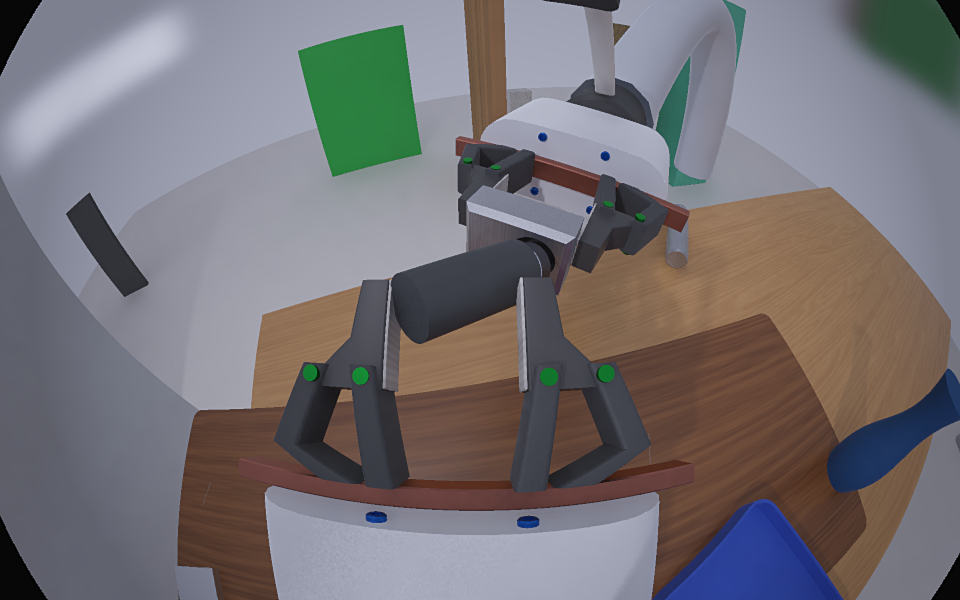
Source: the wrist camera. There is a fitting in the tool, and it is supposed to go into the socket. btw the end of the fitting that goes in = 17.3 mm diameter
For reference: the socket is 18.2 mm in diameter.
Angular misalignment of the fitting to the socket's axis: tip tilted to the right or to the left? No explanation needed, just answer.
Right
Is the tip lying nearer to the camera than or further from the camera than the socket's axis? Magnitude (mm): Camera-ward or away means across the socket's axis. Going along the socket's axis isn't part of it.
1 mm nearer
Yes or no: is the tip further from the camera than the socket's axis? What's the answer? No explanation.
No
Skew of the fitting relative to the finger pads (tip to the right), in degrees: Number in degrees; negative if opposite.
47
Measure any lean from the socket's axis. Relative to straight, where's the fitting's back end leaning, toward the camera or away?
It's leaning toward the camera.
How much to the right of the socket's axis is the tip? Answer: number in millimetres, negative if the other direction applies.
1
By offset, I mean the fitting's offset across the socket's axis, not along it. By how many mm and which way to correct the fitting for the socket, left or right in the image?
1 mm left
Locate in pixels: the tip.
(532, 265)
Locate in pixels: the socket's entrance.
(531, 257)
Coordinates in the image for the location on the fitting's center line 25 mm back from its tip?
(480, 283)
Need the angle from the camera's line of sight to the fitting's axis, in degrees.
42
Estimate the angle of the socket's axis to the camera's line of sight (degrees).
43
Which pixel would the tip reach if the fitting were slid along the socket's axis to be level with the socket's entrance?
(536, 257)
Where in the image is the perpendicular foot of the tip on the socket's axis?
(527, 265)
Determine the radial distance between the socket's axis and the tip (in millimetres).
2
